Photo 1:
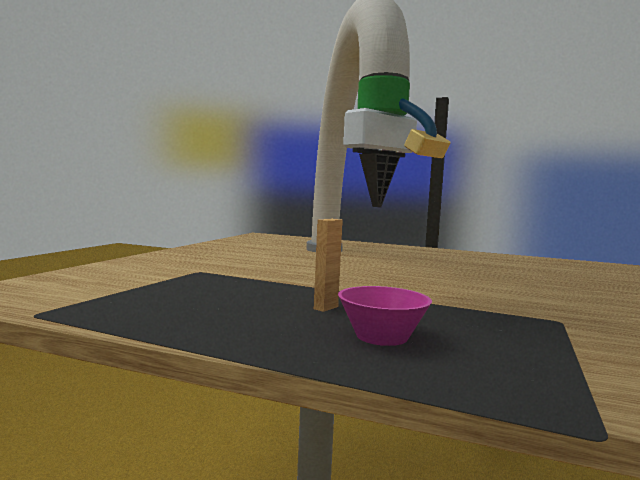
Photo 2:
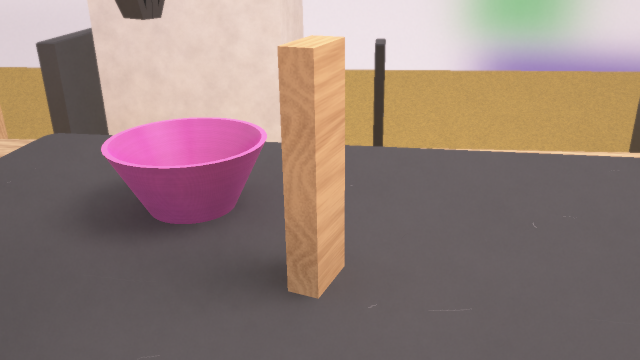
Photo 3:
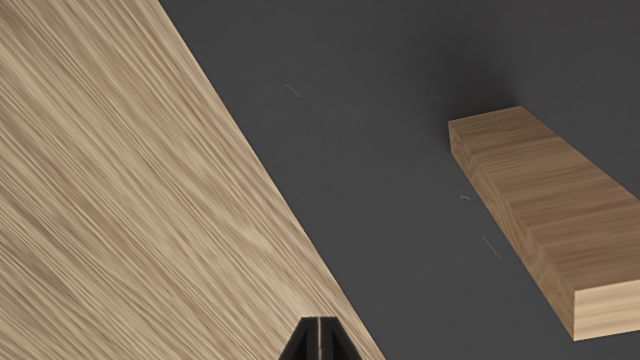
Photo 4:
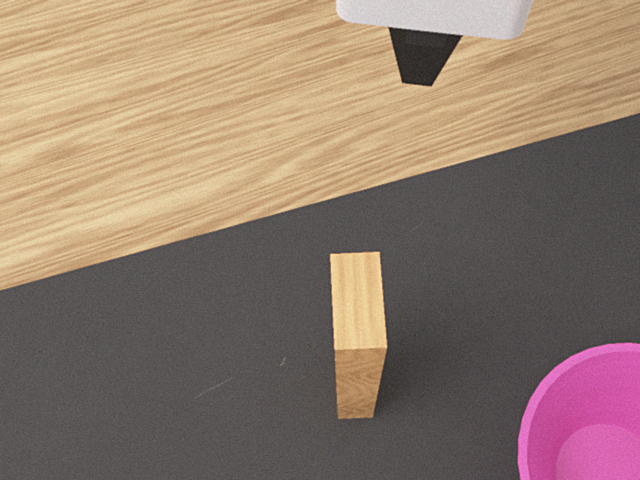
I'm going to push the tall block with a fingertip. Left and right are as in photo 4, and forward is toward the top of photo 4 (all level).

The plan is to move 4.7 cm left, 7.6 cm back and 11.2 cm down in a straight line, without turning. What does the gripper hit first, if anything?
The tall block
